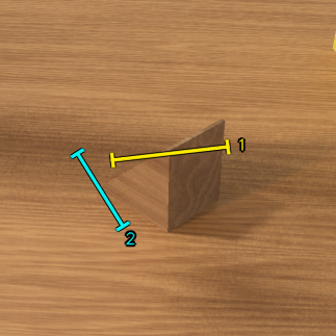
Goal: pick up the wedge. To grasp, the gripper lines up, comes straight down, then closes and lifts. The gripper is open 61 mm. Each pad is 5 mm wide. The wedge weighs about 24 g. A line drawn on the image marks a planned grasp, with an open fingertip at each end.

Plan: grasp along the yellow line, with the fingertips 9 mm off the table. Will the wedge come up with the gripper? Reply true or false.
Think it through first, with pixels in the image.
Open fingertips: (112, 160) and (227, 146)
Way in: clear.
The fingers overlap it by 4 mm from their tips.
They meet a corner or a slope.
That's too steep for friction to hold.
Answer: false
